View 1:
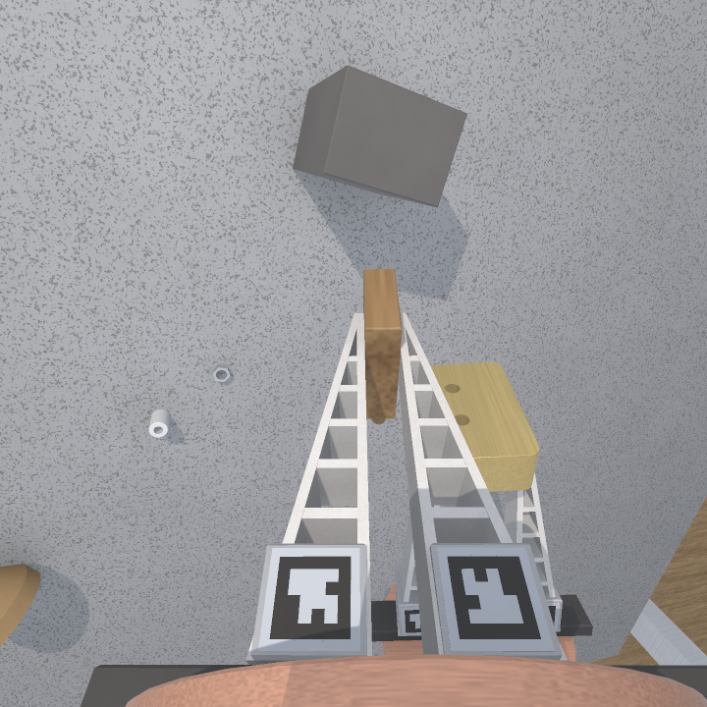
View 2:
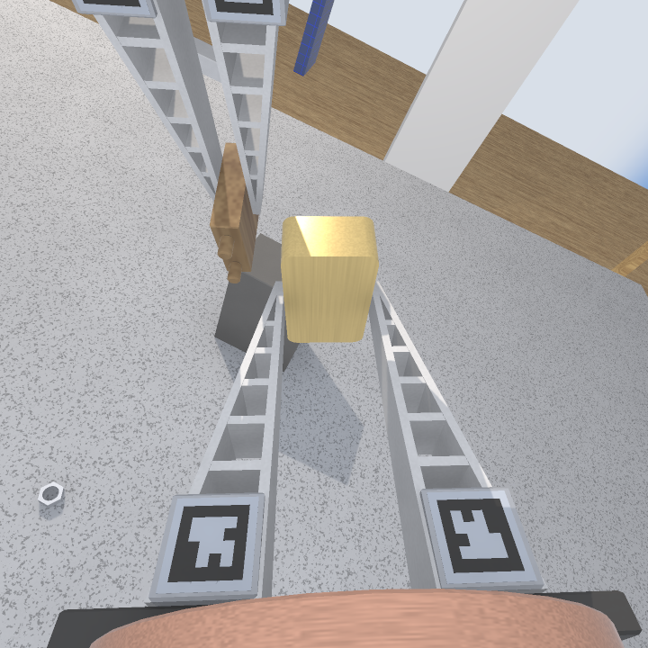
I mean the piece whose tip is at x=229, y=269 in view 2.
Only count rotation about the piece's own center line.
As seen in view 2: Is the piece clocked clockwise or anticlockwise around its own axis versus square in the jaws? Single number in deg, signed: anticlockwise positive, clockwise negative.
0
